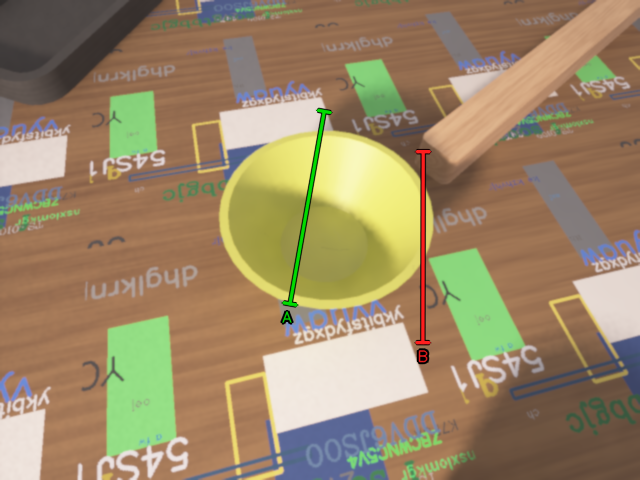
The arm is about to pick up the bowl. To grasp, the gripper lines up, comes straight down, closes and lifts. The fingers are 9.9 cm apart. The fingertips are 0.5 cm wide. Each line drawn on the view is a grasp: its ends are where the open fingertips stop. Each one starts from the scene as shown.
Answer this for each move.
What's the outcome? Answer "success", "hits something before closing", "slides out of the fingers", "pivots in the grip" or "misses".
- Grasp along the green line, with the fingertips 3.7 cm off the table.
misses
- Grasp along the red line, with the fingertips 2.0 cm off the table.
slides out of the fingers
